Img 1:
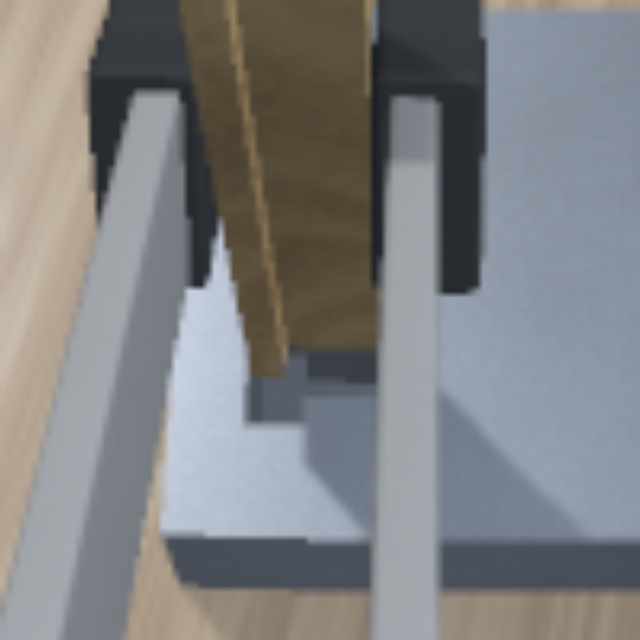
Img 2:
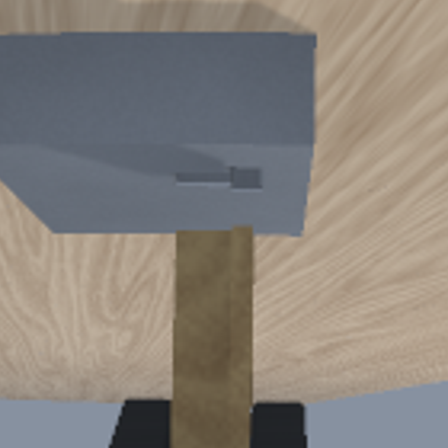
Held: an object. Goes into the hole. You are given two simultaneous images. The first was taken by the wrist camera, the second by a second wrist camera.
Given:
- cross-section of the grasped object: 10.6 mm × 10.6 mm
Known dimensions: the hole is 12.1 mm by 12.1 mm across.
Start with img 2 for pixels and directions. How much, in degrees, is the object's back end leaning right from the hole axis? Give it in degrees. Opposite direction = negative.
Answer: 0

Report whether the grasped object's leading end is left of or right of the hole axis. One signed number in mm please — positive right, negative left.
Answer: -0.1
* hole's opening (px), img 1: [320, 357]
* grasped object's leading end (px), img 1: [318, 319]
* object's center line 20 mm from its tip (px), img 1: [305, 208]
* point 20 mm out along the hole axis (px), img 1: [310, 256]
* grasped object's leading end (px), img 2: [215, 234]
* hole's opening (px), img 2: [218, 179]
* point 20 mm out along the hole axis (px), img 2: [213, 320]
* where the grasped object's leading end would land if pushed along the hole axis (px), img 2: [217, 179]
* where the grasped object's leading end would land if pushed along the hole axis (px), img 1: [322, 357]
